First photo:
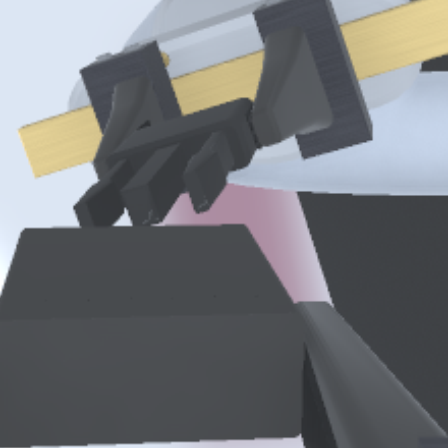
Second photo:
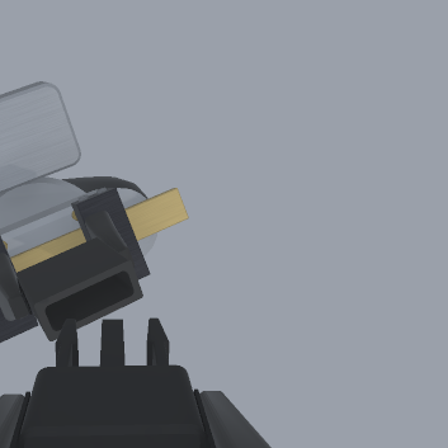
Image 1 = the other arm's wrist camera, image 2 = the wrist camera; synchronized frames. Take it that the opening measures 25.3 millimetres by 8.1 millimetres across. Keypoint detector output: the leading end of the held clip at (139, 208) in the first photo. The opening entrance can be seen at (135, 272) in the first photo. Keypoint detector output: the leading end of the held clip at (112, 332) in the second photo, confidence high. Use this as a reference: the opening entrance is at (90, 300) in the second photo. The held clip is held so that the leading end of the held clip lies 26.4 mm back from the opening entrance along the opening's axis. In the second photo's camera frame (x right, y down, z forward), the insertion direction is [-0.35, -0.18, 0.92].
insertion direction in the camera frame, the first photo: [0.08, 0.07, -0.99]
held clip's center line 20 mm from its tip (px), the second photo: (112, 372)
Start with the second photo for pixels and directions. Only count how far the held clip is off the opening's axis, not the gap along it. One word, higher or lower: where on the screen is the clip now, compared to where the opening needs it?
higher
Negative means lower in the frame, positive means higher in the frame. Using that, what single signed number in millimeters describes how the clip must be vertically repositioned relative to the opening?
-1.2 mm
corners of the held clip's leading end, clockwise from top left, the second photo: (65, 318), (159, 317), (158, 345), (66, 346)
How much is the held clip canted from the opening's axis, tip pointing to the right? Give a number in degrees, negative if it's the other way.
18
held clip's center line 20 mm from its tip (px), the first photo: (168, 171)
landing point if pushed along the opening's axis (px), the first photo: (148, 257)
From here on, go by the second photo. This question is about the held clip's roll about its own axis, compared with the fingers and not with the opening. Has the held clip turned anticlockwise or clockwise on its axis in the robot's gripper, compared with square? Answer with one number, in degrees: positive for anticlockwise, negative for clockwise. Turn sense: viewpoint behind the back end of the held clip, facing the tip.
0
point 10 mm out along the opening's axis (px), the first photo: (132, 249)
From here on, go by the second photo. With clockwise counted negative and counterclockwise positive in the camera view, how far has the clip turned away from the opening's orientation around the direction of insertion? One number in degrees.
-20°
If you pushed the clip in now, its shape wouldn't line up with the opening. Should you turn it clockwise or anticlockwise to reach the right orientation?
Turn it anticlockwise.
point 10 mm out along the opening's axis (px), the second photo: (101, 312)
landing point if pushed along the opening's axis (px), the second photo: (82, 297)
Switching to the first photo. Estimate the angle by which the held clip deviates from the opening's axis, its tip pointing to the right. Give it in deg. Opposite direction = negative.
-18
